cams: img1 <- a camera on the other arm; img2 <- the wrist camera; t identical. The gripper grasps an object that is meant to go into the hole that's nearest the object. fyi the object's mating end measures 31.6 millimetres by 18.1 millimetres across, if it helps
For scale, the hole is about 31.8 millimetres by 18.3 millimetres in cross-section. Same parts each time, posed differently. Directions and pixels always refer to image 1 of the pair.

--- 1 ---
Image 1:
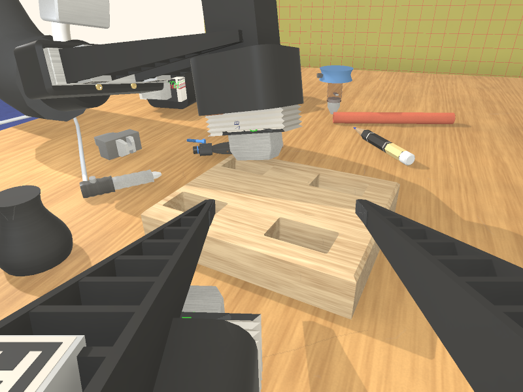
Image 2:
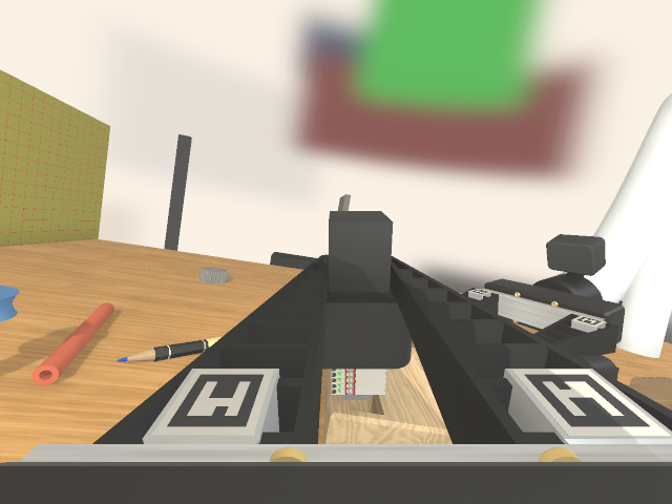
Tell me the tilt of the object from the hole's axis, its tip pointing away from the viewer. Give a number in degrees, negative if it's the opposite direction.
-14.0
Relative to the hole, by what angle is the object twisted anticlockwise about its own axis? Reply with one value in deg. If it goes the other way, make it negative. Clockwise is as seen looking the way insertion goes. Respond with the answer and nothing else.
0.0
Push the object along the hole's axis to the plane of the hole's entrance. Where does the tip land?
(257, 163)

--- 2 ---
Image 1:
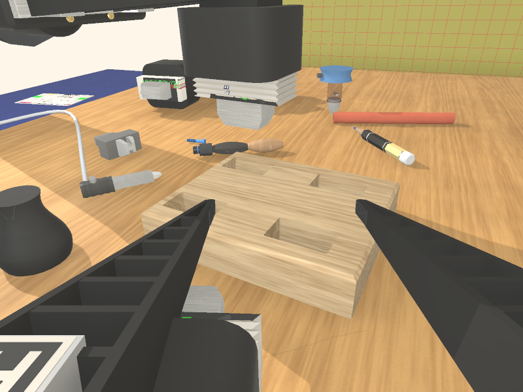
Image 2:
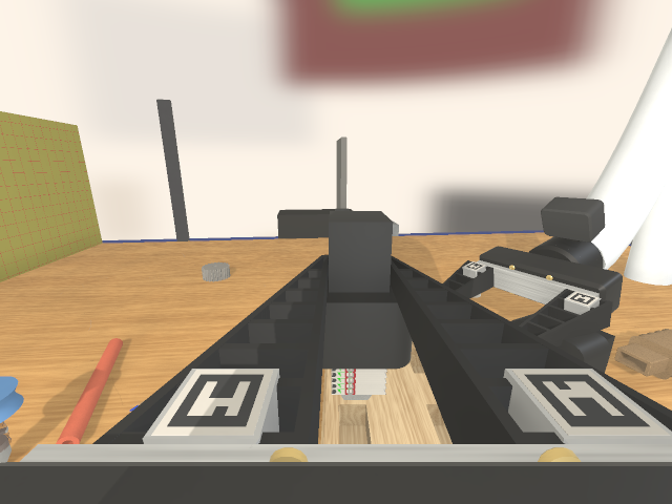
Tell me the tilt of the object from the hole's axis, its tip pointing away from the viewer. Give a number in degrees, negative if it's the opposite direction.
0.0
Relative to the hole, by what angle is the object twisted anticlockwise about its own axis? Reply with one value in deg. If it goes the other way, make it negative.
0.0
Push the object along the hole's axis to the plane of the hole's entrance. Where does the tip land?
(248, 165)

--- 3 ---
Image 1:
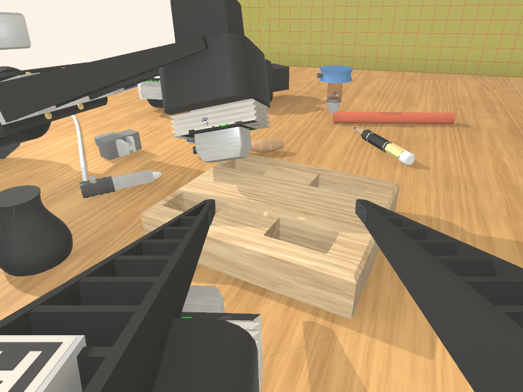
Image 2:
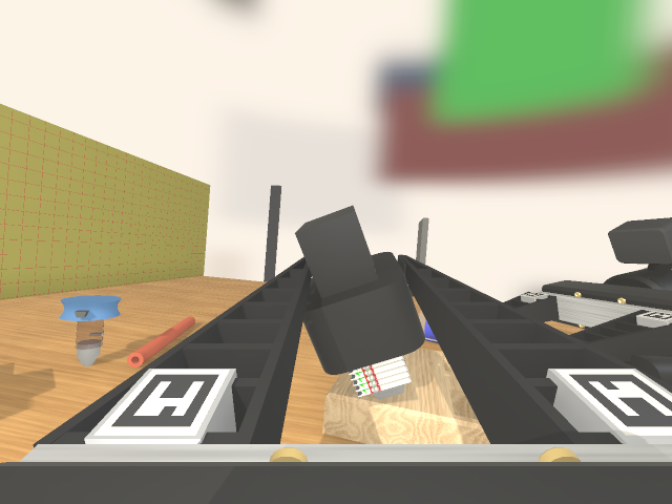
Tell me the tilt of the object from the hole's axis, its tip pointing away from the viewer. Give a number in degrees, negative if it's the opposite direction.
-27.2
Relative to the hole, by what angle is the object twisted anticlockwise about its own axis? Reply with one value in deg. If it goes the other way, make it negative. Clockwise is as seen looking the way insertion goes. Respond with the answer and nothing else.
+11.4
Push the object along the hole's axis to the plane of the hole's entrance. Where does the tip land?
(226, 170)

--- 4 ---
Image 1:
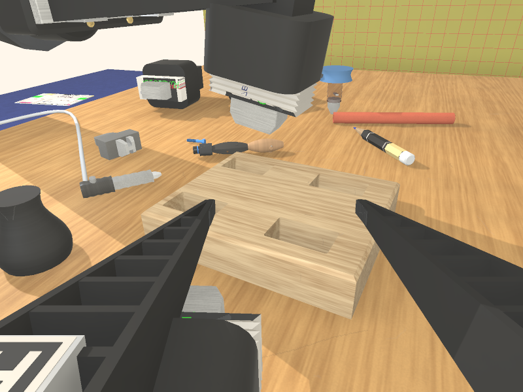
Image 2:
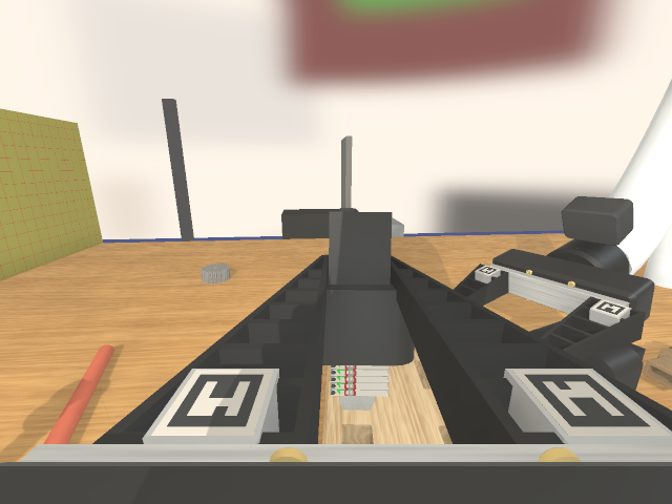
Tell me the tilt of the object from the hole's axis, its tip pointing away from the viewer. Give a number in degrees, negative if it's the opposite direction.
+5.1
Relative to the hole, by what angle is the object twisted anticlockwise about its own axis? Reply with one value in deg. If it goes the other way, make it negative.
+0.9
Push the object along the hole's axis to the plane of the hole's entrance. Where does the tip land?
(258, 166)

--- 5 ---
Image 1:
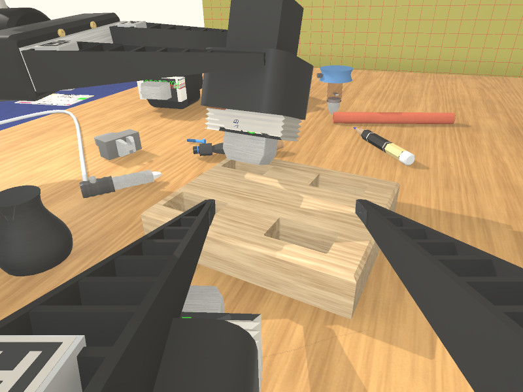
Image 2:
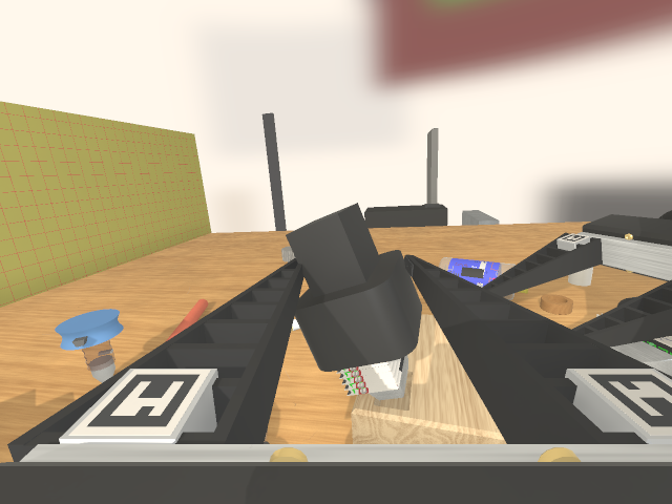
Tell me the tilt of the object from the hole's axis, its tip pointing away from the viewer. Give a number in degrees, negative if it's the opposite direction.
-17.5
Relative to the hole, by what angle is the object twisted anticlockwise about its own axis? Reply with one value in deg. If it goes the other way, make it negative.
-1.9
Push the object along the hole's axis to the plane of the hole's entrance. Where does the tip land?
(248, 165)
